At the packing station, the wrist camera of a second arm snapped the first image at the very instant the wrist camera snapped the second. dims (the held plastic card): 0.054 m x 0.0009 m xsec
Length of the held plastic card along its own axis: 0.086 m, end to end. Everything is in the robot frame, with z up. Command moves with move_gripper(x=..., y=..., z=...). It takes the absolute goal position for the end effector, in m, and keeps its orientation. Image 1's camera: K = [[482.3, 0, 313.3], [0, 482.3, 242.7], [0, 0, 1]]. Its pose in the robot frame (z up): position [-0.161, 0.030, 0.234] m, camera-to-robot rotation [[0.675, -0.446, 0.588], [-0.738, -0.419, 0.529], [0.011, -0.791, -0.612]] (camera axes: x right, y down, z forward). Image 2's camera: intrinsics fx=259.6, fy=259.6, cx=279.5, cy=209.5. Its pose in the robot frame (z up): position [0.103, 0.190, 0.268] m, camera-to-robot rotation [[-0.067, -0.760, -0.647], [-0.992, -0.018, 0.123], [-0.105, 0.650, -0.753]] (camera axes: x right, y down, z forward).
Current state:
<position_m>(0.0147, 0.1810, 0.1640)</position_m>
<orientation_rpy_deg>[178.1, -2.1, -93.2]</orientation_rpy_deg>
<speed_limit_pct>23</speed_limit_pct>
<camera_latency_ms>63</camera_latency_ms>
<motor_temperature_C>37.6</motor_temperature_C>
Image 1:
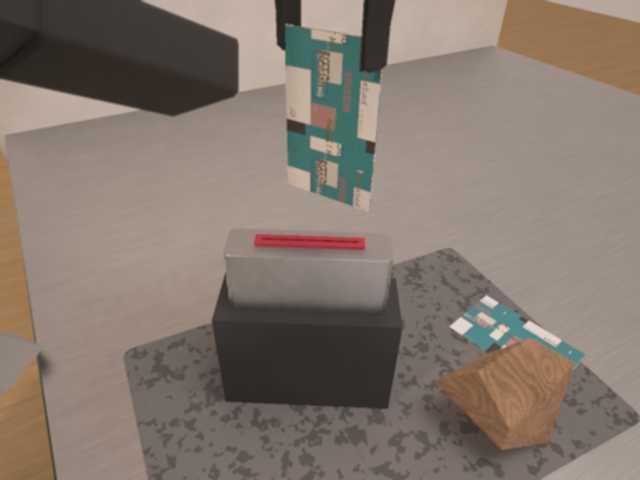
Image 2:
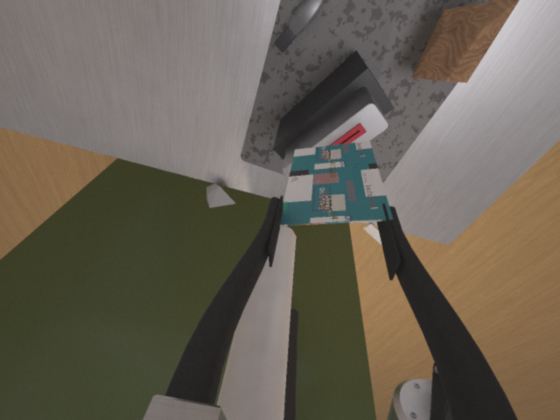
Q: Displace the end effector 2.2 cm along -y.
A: move_gripper(x=0.0147, y=0.1590, z=0.1640)

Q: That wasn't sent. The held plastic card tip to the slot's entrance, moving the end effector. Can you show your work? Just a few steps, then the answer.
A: Now at (0.0147, 0.1810, 0.1640)
Move by (-0.0156, -0.0014, -0.0207)
x: 0.0147 - 0.0156 = -0.0009
y: 0.1810 - 0.0014 = 0.1796
z: 0.1640 - 0.0207 = 0.1433
=> move_gripper(x=-0.0009, y=0.1796, z=0.1433)
